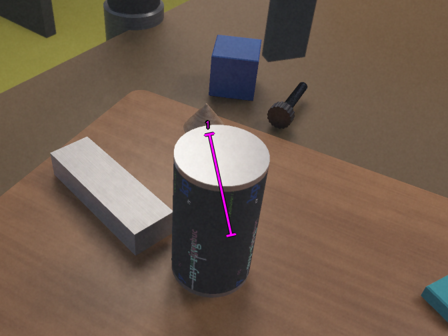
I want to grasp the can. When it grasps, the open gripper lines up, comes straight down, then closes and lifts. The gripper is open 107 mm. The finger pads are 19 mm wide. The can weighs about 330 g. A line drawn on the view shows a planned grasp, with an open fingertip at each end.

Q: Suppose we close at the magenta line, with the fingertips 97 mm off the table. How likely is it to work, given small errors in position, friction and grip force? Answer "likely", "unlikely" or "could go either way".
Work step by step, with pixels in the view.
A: Open fingertips: [209, 134] and [231, 235]
Way in: clear.
The fingers overlap it by 25 mm from their tips.
Width at the pads: 65 mm
Once gripped, the pads press on it head-on.
Weight: about 330 g
Center of mass: [215, 214], 1 mm horizontally from the middle of where it's gripped
The pads can hold that.
Answer: likely
